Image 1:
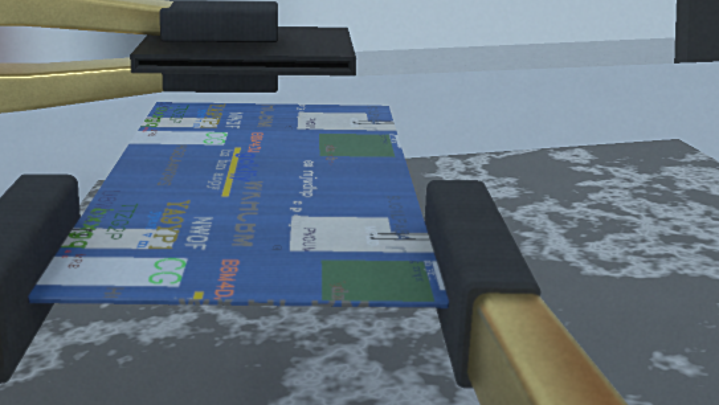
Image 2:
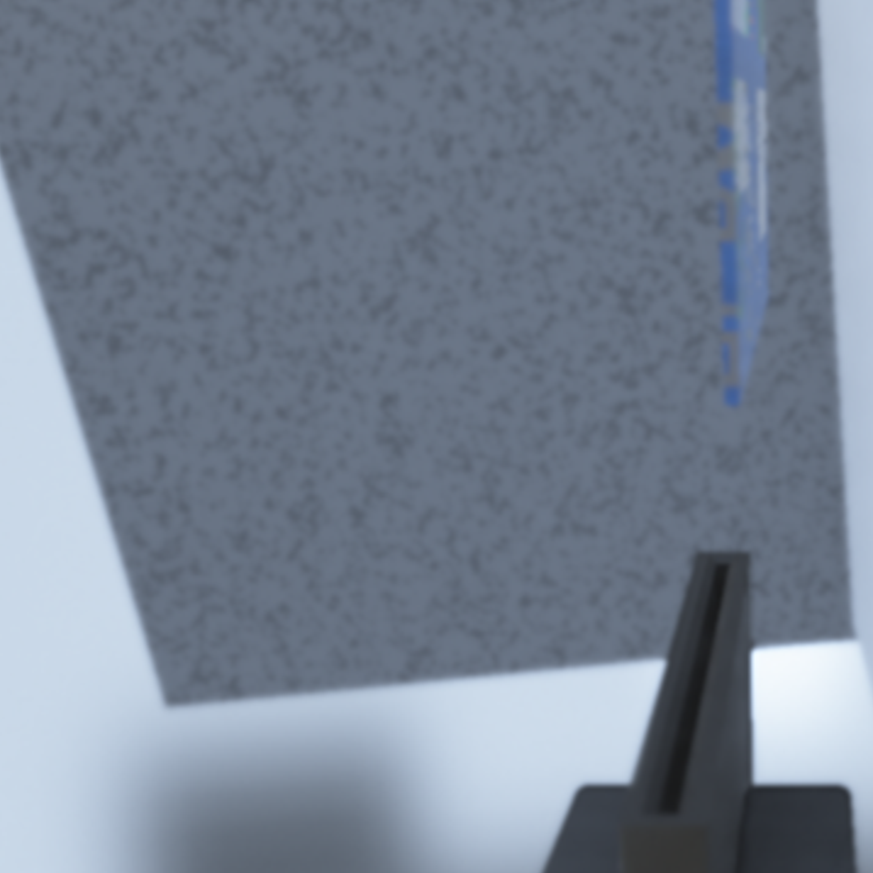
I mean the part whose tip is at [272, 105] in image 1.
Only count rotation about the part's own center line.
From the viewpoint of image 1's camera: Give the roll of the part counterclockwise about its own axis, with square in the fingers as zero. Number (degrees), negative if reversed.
0.0

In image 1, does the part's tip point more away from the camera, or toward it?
Away
